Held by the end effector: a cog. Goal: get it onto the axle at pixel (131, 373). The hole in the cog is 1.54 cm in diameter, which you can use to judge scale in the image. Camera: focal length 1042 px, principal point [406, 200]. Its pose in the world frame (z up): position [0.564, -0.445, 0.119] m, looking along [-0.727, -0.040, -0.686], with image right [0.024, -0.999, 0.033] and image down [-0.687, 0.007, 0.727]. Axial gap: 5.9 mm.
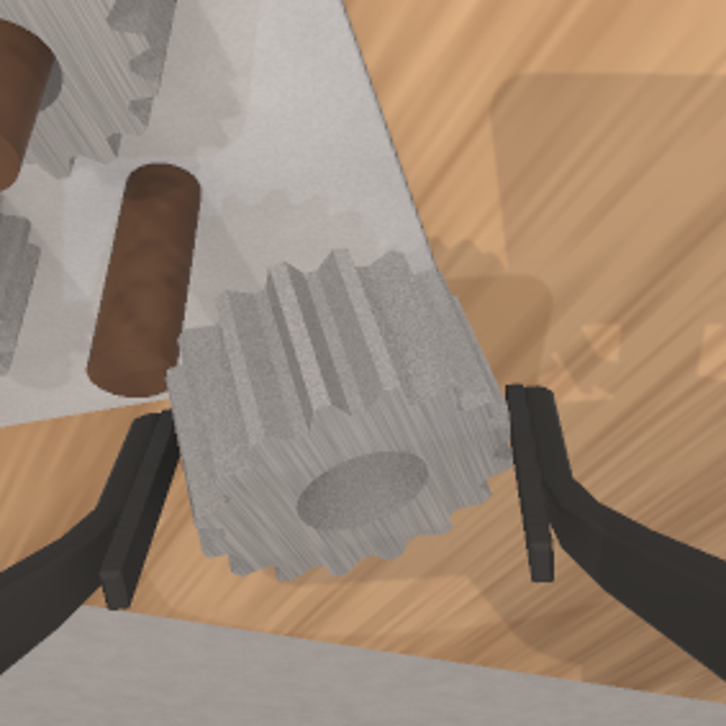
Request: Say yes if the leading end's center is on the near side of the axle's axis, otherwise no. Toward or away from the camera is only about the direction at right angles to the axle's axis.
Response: Yes

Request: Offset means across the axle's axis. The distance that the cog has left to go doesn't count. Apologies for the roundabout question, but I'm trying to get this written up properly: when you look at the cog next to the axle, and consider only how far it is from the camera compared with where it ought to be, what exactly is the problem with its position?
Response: It's too close to the camera

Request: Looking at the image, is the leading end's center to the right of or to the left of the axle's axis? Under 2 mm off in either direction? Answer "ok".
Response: Right

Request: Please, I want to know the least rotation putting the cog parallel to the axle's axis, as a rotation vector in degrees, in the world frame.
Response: [-16, -2, 0]

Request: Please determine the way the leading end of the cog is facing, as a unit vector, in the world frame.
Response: [-0.03, 0.28, -0.96]

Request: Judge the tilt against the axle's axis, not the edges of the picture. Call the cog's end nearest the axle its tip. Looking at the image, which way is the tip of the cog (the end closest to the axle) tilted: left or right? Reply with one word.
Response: left

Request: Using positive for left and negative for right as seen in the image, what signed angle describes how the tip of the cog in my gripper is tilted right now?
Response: 16°

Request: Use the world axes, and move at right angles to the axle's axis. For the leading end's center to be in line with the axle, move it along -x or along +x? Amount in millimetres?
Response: -x, 12 mm

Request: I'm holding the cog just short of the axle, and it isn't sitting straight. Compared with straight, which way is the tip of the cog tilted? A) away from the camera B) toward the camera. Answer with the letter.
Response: A

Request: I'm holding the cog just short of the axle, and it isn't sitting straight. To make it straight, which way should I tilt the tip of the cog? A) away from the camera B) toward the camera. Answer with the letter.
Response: B
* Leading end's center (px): [318, 354]
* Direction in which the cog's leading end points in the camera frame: [-0.31, -0.68, 0.67]
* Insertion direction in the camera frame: [-0.03, -0.73, 0.69]
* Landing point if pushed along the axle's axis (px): [319, 316]
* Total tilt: 16 degrees
